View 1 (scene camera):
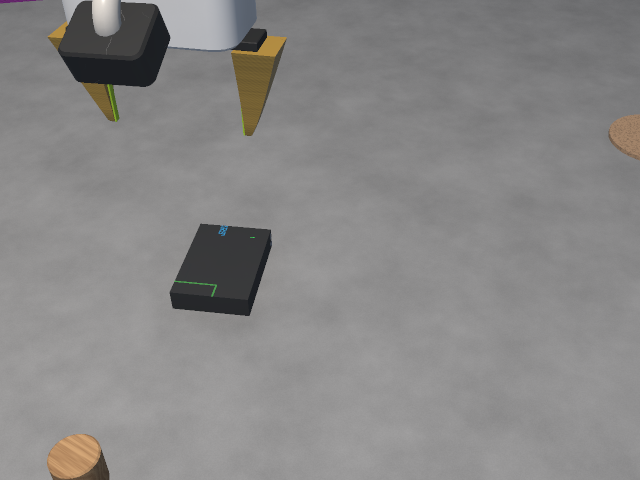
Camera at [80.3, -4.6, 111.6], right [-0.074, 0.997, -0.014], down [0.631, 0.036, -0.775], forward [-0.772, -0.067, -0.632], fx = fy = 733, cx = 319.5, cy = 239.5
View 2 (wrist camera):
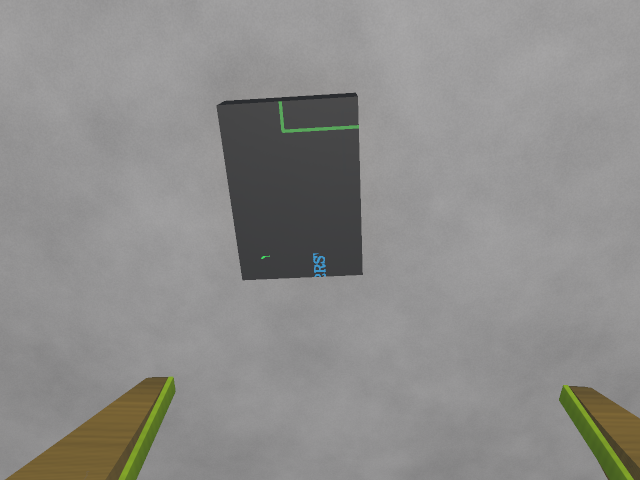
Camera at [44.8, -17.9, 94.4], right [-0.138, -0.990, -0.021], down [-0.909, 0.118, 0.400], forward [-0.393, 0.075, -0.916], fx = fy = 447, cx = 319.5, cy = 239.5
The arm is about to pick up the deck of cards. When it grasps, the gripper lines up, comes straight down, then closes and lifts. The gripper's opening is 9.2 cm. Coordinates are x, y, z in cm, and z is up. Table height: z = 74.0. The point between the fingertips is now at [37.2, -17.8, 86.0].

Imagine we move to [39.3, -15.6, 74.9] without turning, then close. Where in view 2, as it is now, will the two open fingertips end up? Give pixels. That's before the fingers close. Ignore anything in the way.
[194, 183] and [397, 186]

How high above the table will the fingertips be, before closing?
0.9 cm

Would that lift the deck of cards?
Yes.
